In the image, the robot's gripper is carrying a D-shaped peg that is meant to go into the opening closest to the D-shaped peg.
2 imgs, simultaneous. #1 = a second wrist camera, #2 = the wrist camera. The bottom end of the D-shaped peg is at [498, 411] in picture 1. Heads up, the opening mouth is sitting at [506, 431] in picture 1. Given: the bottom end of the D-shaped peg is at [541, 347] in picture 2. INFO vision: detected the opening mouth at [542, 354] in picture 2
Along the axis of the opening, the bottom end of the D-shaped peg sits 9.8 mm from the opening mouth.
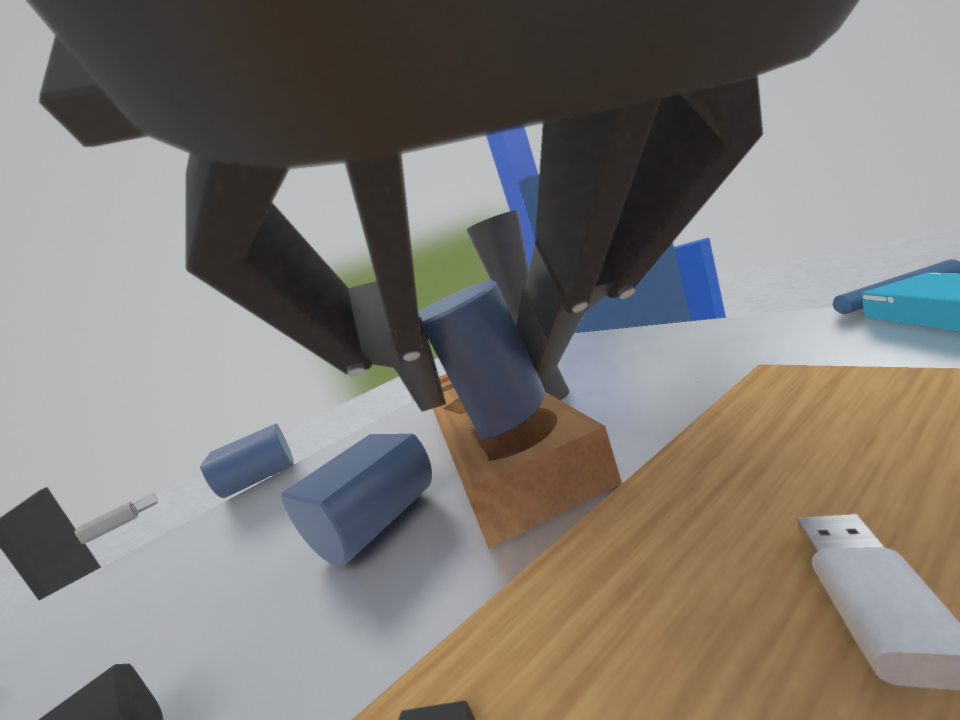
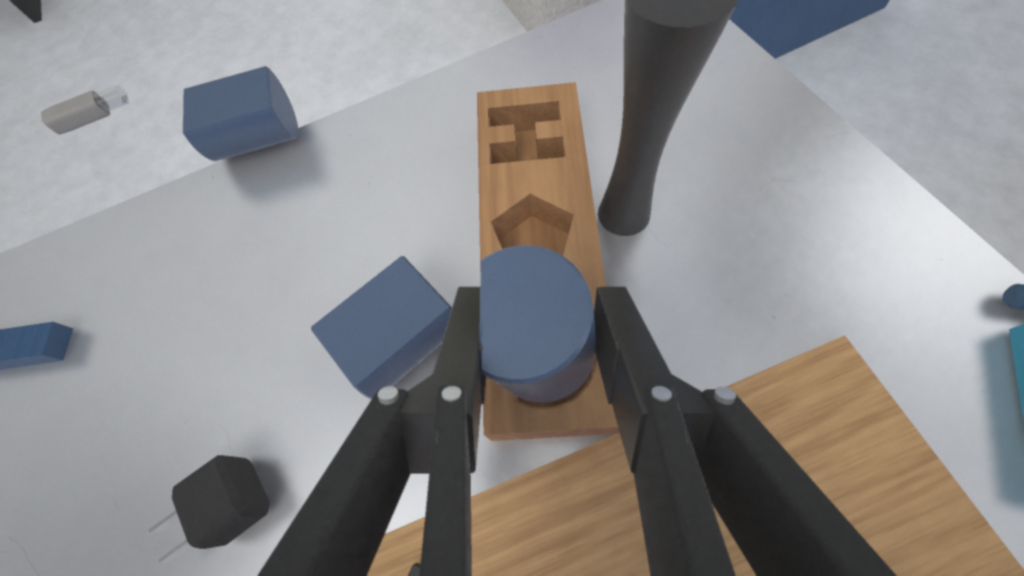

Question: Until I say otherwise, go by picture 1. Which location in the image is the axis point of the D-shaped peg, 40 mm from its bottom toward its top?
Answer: [456, 326]
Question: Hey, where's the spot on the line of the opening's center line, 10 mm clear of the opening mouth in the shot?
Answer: [498, 410]
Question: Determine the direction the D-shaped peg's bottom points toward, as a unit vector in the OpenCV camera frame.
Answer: [0.42, 0.86, 0.29]
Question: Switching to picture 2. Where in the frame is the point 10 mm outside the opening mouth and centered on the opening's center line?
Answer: [541, 347]
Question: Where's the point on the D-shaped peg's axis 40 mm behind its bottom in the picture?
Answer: [524, 319]
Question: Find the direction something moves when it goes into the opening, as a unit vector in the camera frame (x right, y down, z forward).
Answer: [0.08, 0.41, 0.91]
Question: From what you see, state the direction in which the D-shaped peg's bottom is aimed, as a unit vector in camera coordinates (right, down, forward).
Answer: [0.19, 0.34, 0.92]
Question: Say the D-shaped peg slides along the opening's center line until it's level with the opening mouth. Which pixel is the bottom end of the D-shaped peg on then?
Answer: [542, 354]
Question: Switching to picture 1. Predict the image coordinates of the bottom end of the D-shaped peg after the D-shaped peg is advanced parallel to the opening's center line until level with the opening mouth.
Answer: [506, 431]
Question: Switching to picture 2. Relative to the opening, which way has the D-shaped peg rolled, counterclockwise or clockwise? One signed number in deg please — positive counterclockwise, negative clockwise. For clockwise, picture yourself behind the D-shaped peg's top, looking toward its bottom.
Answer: -3
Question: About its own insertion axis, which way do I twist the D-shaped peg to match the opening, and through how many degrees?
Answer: Counterclockwise, through 3 degrees.
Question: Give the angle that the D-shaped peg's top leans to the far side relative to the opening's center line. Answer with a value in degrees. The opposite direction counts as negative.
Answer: -4
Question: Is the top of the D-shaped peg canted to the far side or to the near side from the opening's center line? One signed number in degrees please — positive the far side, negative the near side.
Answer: -4
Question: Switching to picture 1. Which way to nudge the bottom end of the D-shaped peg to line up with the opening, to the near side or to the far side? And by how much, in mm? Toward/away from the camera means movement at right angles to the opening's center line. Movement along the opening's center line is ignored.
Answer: 0 mm
